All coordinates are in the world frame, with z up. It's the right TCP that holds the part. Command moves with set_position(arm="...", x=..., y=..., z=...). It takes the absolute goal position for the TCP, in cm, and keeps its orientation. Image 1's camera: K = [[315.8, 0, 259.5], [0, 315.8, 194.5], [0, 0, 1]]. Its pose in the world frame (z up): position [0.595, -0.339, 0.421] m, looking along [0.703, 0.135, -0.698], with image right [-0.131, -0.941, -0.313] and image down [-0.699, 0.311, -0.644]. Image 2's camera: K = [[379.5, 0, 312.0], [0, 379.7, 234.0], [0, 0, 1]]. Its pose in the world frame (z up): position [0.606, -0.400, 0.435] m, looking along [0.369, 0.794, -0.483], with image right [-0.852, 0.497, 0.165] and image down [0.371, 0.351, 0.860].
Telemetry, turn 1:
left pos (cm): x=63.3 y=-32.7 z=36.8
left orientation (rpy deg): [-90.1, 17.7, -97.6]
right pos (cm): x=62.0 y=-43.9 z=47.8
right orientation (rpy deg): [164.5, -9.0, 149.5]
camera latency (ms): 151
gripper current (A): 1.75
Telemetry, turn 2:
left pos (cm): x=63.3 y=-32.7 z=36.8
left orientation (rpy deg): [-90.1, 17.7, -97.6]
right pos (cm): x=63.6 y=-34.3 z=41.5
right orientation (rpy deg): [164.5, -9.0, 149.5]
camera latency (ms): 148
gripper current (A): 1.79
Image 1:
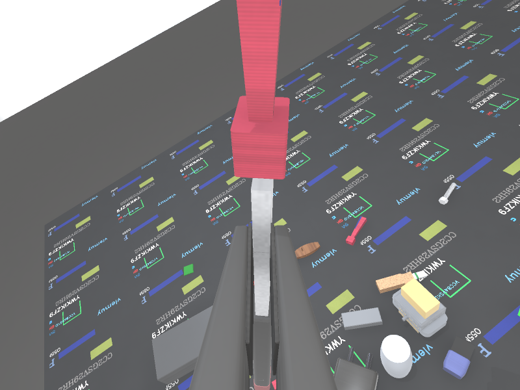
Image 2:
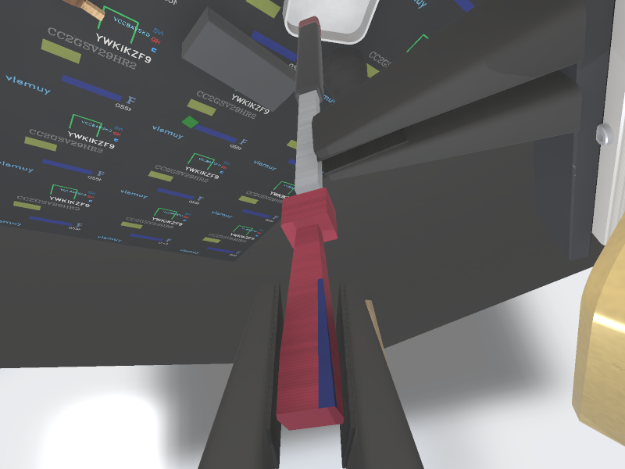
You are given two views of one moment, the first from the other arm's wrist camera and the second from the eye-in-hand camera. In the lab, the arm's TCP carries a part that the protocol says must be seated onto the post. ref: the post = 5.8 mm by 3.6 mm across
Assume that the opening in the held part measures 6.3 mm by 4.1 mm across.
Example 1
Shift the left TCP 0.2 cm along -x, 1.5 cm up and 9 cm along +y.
set_position(arm="left", x=63.1, y=-23.7, z=38.3)
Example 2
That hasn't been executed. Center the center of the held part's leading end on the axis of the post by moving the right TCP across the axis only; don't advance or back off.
set_position(arm="right", x=63.6, y=-34.3, z=41.5)
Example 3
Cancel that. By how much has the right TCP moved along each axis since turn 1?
x=1.6 y=9.6 z=-6.3
